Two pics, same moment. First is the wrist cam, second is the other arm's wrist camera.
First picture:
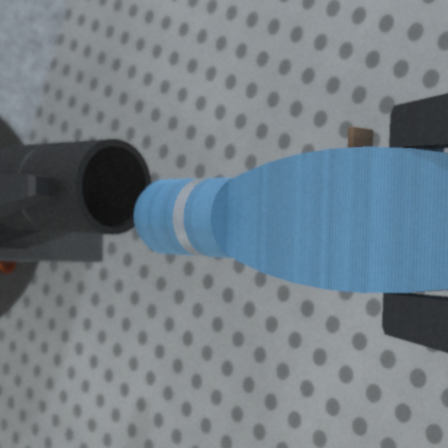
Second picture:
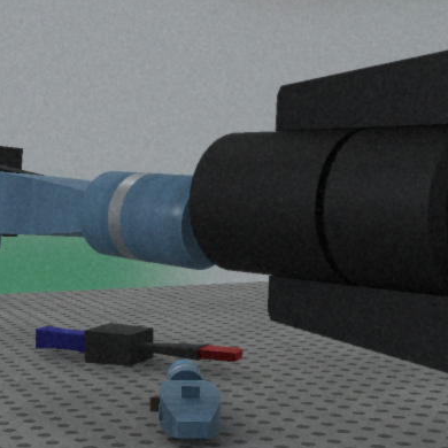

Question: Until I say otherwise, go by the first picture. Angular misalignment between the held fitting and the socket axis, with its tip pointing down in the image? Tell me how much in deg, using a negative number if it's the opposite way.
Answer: 1

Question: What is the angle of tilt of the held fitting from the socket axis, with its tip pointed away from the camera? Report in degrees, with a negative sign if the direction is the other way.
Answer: 2

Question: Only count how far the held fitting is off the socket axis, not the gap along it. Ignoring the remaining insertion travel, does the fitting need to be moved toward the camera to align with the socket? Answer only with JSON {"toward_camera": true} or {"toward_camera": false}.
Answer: {"toward_camera": true}

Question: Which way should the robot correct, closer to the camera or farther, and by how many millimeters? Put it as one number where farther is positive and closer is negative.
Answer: -2.9 mm

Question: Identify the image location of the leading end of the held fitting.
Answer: (160, 216)

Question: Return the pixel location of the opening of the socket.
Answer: (115, 186)

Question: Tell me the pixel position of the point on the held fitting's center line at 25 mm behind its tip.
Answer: (260, 218)

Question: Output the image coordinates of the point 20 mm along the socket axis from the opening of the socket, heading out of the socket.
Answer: (188, 186)

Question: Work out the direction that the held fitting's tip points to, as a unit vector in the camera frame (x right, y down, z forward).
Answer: [-0.65, -0.04, 0.76]

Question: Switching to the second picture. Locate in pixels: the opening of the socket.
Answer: (238, 201)

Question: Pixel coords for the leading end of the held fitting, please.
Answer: (211, 224)

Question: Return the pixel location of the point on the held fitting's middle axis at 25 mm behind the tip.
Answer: (94, 211)

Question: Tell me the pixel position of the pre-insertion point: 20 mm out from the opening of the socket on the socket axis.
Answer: (132, 197)

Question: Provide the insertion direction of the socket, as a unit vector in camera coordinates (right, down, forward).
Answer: [0.61, 0.04, -0.79]

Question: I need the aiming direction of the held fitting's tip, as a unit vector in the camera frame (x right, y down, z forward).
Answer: [0.62, 0.07, -0.78]

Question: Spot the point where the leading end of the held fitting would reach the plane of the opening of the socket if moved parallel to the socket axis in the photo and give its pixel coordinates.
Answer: (263, 227)

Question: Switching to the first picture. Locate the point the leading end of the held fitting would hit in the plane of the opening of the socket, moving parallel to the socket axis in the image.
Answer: (127, 215)

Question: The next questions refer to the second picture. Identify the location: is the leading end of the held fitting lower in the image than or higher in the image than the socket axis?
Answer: Lower

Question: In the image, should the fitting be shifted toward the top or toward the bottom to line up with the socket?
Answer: Toward the top
